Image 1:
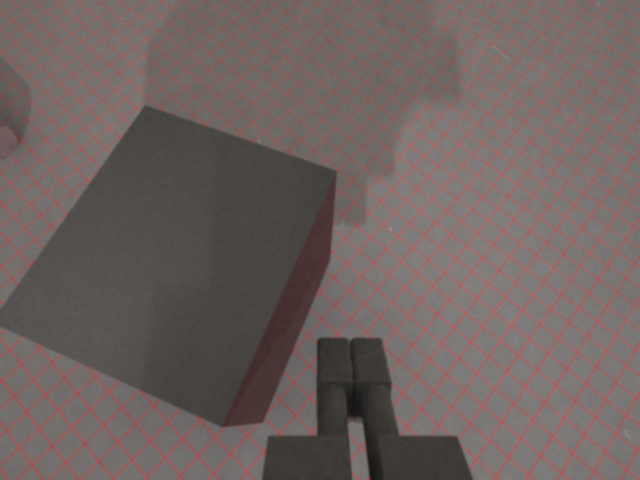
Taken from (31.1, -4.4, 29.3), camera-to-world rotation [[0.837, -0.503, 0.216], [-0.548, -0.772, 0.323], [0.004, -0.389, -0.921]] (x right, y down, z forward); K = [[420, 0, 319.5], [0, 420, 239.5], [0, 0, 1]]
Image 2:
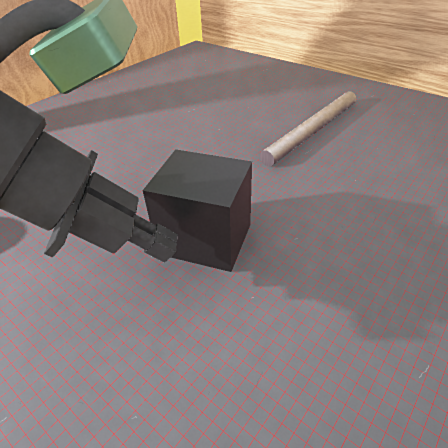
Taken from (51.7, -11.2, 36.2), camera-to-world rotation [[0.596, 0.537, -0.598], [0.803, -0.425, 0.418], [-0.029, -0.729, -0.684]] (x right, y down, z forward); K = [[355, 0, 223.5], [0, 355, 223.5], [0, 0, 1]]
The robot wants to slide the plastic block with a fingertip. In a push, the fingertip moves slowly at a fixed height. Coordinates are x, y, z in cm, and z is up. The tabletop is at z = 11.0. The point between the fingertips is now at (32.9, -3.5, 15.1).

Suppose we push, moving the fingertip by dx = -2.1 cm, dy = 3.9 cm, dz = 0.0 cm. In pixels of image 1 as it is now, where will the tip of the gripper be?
(235, 293)

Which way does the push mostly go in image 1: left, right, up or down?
left

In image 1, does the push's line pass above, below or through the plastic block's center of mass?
Through it

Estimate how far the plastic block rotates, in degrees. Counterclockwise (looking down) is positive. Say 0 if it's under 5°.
0

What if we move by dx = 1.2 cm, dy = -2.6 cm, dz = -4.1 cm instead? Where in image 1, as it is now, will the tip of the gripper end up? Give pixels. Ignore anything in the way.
(402, 409)

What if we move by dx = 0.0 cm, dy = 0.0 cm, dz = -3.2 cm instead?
(343, 368)
